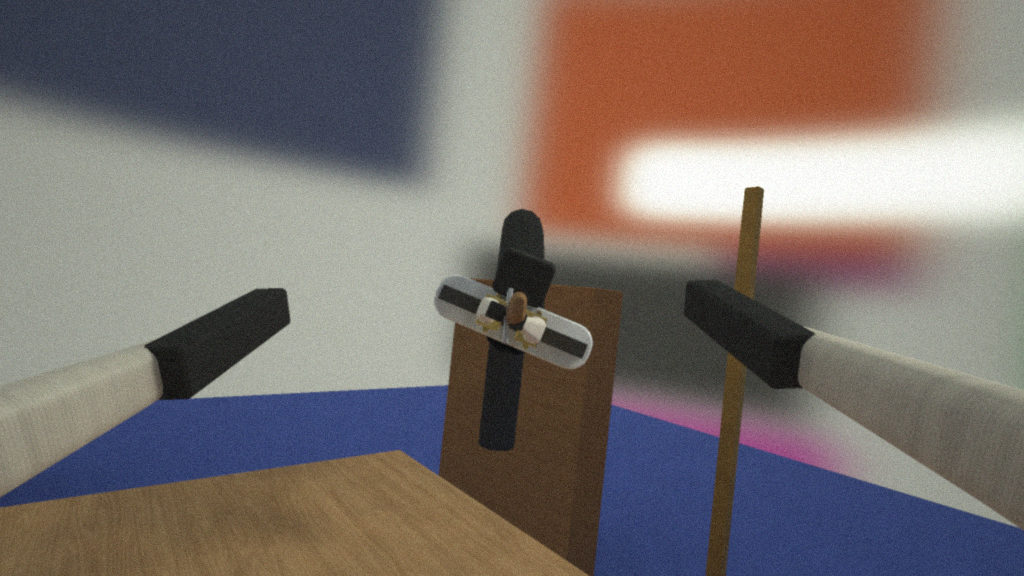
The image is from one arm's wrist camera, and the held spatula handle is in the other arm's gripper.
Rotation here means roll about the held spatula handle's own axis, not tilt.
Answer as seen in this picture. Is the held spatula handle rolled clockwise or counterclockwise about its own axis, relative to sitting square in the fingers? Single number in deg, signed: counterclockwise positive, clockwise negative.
17
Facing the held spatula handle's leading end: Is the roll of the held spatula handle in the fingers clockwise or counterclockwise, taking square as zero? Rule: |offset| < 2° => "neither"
Counterclockwise
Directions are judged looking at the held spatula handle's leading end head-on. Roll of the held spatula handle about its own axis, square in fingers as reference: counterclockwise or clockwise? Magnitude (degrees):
Counterclockwise, 17°
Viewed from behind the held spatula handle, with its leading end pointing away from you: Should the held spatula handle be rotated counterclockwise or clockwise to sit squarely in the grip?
Counterclockwise
